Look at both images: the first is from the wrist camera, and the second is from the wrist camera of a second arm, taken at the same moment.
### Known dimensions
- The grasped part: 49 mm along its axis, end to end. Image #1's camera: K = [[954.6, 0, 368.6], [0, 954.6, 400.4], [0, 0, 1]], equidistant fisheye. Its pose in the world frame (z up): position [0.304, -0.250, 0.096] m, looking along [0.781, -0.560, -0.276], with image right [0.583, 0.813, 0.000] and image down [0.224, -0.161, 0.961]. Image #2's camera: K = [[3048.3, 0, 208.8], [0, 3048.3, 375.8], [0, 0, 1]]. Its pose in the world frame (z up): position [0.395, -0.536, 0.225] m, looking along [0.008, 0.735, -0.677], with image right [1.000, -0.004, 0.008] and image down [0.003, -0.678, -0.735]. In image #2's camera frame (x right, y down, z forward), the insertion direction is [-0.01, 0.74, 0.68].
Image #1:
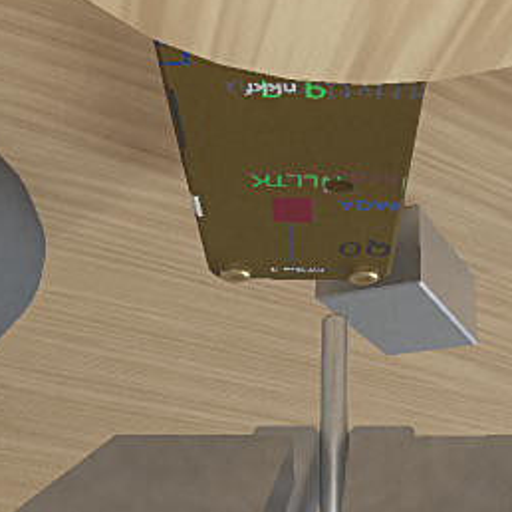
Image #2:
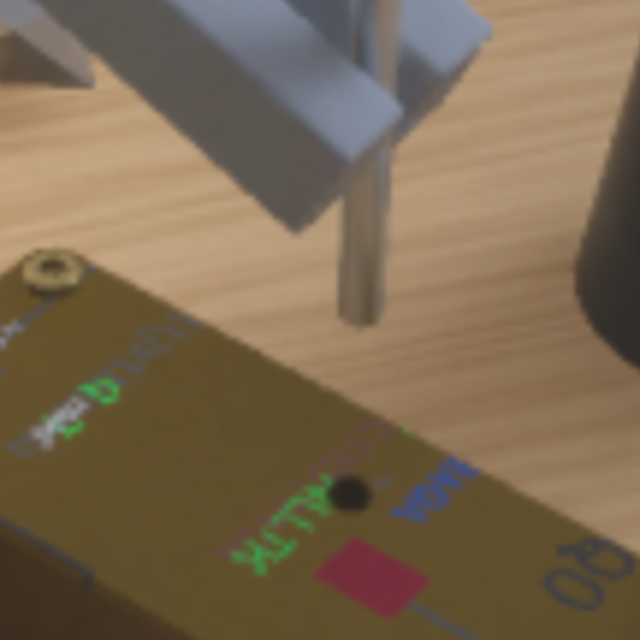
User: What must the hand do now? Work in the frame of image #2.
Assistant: It's lined up and straight, so guide it straight in.

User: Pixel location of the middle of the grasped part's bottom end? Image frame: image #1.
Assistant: x=335, y=317

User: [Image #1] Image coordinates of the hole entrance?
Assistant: x=337, y=187

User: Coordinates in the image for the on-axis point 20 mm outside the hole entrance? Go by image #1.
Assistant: x=336, y=302

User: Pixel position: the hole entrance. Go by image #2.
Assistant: x=349, y=493

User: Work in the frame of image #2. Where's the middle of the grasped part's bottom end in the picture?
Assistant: x=360, y=315

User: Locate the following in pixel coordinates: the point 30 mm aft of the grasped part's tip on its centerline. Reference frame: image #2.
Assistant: x=374, y=43

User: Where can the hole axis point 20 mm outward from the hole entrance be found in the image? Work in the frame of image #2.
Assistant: x=358, y=335

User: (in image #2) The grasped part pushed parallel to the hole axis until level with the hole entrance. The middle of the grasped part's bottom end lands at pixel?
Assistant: x=350, y=494

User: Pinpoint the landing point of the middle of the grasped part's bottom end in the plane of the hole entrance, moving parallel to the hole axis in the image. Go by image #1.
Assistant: x=337, y=187
